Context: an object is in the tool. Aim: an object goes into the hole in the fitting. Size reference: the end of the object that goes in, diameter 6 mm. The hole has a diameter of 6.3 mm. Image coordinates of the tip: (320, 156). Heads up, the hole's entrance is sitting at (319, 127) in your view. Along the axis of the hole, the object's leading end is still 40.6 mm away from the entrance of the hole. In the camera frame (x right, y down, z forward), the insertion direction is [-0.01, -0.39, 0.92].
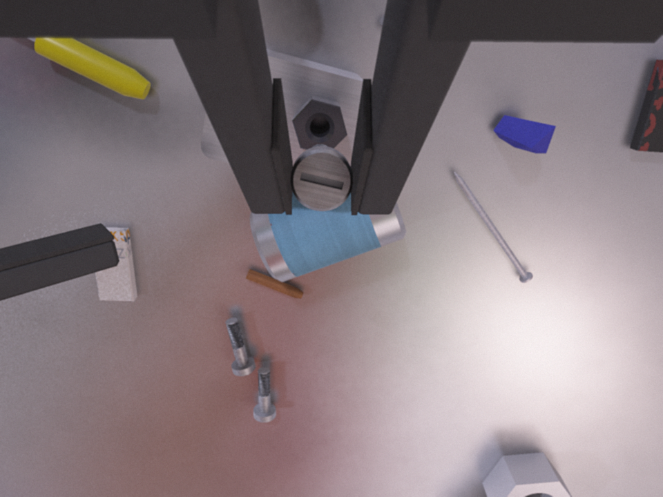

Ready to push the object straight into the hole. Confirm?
Not yet. Tilt the object's tail end 3 degrees toward the bottom of the picture, pivoting on its tip. Then guide it straight in.
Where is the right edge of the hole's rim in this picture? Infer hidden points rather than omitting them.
(330, 127)
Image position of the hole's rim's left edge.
(309, 127)
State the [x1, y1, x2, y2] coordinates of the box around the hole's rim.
[309, 117, 330, 138]
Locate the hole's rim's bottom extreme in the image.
(319, 138)
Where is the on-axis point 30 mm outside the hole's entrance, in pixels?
(320, 147)
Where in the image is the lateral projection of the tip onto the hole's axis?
(320, 156)
